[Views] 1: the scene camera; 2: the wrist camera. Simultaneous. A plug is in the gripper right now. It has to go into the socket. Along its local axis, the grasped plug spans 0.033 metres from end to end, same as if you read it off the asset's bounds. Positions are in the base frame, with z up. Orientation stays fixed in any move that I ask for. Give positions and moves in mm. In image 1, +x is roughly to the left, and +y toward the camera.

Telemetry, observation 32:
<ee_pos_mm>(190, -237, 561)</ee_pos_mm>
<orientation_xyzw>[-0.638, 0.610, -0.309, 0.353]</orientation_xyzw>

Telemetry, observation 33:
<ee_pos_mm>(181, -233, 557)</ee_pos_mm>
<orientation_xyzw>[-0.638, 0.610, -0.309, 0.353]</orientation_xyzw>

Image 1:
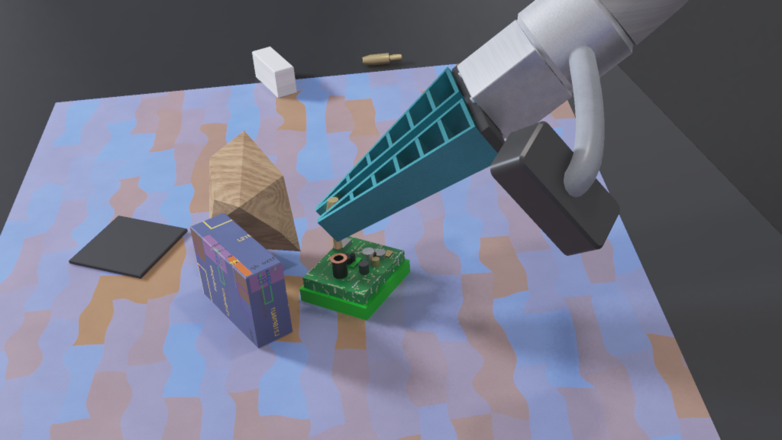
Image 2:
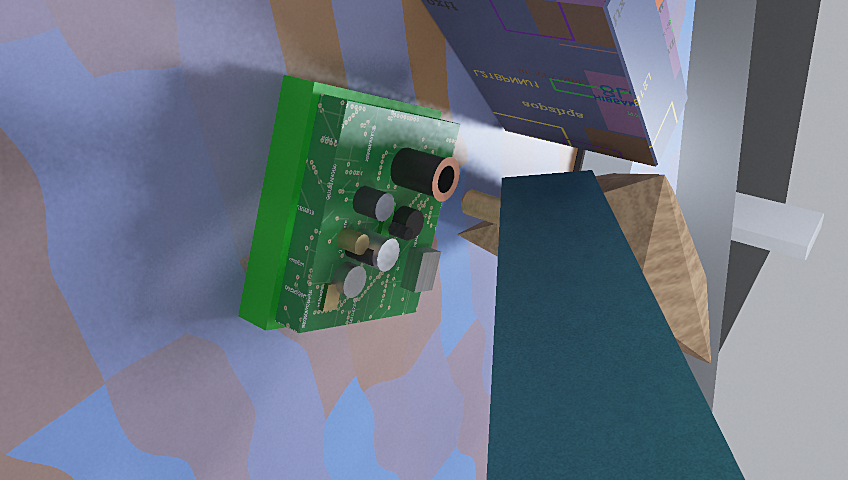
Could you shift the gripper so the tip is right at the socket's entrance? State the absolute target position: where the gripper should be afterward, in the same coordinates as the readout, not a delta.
(181, -229, 552)
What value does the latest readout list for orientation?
[-0.638, 0.610, -0.309, 0.353]
